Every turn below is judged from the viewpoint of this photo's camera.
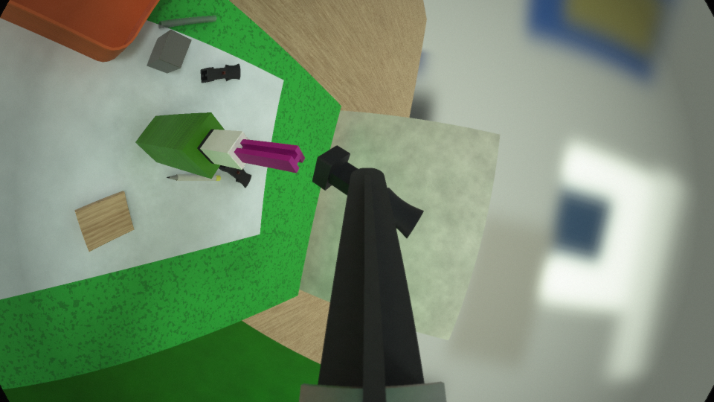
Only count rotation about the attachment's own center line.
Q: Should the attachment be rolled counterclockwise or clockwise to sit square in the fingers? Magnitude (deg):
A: counterclockwise, 1°

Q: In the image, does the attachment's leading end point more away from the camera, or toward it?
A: away
